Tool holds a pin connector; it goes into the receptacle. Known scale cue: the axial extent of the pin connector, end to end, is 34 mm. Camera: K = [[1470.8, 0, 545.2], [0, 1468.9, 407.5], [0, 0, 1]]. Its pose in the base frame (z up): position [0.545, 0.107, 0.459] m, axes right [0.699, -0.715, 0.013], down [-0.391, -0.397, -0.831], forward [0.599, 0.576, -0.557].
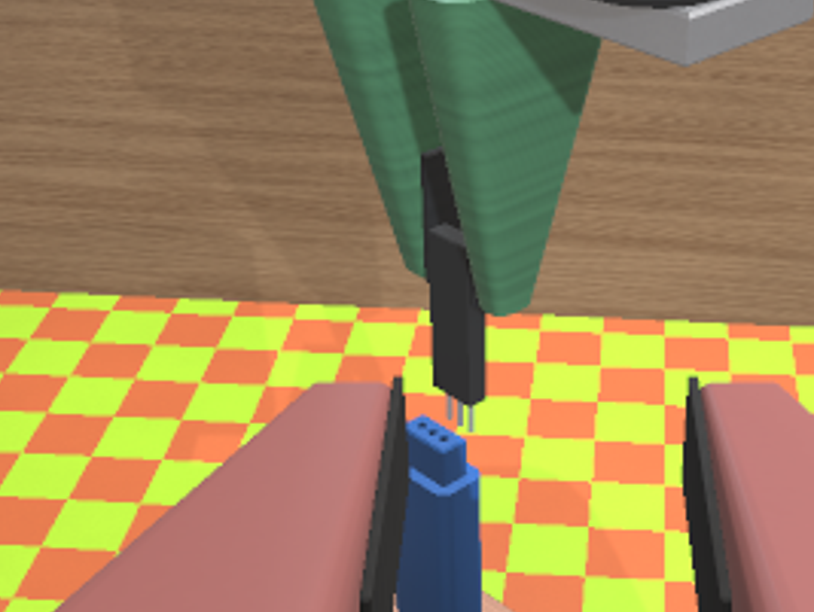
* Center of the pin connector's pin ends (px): (460, 424)
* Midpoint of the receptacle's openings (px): (432, 431)
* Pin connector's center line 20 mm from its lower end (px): (457, 315)
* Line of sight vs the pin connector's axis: 56°
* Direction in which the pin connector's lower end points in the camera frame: [-0.01, 0.83, 0.56]

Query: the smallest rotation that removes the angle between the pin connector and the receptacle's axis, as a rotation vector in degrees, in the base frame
[0, 0, 0]

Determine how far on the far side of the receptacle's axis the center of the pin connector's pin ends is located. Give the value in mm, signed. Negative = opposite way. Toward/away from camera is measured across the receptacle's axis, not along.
+1.6

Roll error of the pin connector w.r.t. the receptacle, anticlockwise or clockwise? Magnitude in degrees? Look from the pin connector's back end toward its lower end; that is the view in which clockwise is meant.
Can't tell exactly from this view: probably between 30° clockwise and 3° anticlockwise. I'd look again from closer, or from another side.

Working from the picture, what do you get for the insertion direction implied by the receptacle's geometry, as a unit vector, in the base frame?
[0.00, 0.00, -1.00]

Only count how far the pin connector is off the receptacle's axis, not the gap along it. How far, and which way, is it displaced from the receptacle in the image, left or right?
4.4 mm right

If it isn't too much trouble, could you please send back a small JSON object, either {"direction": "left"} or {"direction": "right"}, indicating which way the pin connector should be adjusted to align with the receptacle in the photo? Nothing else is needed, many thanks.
{"direction": "left"}

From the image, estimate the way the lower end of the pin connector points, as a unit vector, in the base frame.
[0.00, 0.00, -1.00]
